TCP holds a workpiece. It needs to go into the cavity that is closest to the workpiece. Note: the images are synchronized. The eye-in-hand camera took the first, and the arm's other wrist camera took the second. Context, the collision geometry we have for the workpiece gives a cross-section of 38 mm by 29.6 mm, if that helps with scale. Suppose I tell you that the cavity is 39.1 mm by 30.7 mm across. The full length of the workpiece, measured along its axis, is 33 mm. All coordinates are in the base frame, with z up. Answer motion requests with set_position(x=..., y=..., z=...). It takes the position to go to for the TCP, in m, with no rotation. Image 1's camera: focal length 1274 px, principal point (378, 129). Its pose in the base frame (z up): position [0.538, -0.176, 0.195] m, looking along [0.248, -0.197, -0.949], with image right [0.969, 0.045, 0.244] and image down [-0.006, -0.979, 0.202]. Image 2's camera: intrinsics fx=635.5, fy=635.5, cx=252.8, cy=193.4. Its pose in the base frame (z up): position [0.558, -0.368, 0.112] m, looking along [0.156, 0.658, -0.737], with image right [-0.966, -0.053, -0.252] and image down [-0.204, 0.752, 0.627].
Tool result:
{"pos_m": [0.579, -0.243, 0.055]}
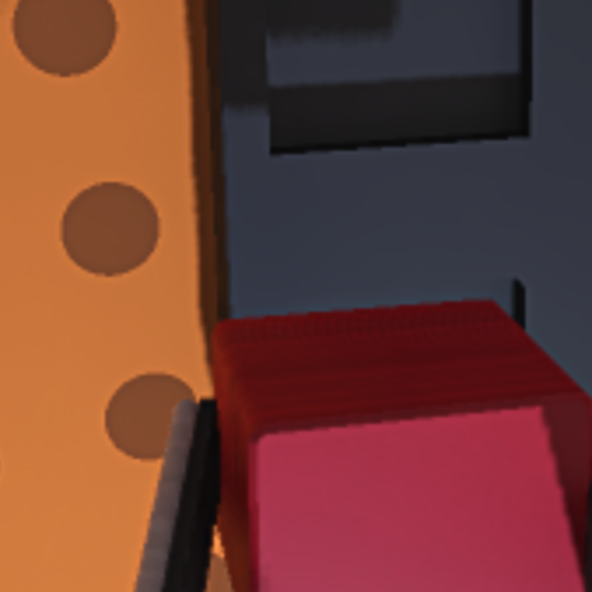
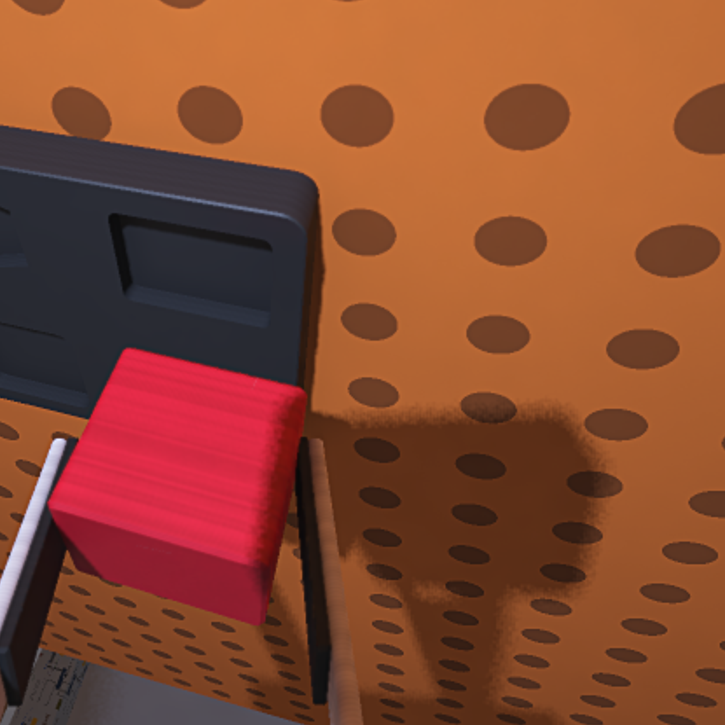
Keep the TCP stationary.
set_position(x=0.579, y=-0.243, z=0.055)

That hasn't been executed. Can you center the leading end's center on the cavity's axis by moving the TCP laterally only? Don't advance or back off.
set_position(x=0.593, y=-0.251, z=0.055)
